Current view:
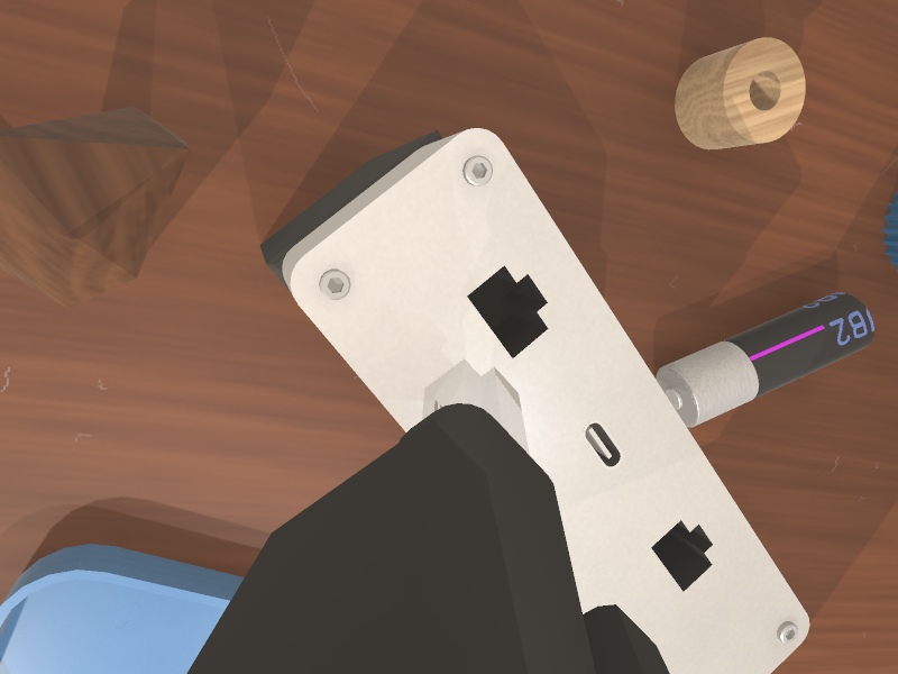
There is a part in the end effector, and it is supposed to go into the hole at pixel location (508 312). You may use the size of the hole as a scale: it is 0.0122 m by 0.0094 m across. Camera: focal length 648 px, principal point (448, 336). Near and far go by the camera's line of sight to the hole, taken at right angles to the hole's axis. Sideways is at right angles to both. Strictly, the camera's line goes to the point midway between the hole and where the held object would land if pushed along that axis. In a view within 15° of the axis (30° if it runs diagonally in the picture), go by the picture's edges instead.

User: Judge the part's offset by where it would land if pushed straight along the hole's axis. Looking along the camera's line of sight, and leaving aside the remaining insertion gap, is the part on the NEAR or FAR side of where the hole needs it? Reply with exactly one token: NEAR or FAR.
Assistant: NEAR
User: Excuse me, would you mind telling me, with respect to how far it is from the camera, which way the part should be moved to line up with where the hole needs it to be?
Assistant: Farther from the camera
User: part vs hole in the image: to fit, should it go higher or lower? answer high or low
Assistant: high
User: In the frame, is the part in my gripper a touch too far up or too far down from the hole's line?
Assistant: down
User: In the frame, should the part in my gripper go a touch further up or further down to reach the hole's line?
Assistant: up
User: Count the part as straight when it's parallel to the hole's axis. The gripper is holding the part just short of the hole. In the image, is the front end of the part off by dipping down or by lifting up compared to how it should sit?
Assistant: up
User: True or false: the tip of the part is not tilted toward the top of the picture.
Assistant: False
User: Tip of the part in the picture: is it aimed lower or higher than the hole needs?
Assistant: higher
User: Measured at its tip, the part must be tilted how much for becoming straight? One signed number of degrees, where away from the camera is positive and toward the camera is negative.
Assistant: -7°
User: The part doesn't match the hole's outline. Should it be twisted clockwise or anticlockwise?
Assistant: clockwise
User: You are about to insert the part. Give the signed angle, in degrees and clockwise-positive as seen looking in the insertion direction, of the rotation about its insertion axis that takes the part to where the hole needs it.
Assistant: +5°
